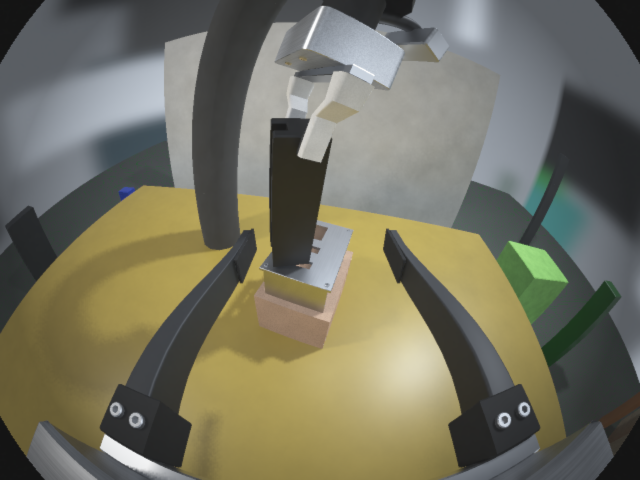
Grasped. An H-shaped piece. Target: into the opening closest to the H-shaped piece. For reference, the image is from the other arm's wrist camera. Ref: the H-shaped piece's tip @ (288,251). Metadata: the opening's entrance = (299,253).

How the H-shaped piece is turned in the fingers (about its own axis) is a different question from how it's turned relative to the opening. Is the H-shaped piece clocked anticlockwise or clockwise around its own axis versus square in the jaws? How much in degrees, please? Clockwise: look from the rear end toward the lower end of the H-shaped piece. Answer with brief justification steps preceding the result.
Across its lower end, its midline runs from (272,253) to (304,250)
Square in the fingers, that would run from (272,255) to (304,248)
So it's rolled about 8° clockwise
So: 8 degrees clockwise
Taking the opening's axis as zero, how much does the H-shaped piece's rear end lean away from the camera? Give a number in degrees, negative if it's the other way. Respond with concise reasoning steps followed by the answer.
If it were straight, the H-shaped piece would be seen about 50° from end-on
It's seen about 38° from end-on
Its rear end leans 50 - 38 = 12° nearer to the camera, so its lower end points further from the camera
So: -12
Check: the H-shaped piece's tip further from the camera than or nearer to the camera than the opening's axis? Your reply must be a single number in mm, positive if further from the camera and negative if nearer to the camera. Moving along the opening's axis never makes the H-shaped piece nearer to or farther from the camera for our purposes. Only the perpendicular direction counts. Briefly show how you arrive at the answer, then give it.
Lower end at (288,251), opening at (299,253)
Gap along the axis ≈ 5.1 mm
Pushed straight in, it lands at (288,255)
Its miss has a component of 2.5 px nearer to the camera
Scale that way ≈ 0.59 px/mm
Offset = 2.5 / 0.59 = 4.2 mm
So: -4.2
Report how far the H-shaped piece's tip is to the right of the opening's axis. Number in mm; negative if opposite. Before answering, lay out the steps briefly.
Lower end at (288,251), opening at (299,253)
Gap along the axis ≈ 5.1 mm
Pushed straight in, it lands at (288,255)
Its miss has a component of 10.4 px to the left
Scale that way ≈ 0.9 px/mm
Offset = 10.4 / 0.9 = 11.6 mm
So: -11.6
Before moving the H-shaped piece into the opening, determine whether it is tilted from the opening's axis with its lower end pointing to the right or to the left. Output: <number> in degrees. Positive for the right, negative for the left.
-1
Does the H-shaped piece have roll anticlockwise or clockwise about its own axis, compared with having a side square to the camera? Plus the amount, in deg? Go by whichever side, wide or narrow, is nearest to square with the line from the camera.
11 degrees anticlockwise
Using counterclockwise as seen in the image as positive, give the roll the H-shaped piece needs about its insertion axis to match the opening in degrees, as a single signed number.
-32
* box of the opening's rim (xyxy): [277, 239, 319, 269]
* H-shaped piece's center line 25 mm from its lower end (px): (289,236)
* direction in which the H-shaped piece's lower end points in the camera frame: [-0.14, 0.66, 0.74]
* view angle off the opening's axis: 49 degrees
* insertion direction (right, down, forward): [-0.11, 0.79, 0.60]
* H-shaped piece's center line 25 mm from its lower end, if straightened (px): (289,233)
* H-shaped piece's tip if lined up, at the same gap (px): (299,249)
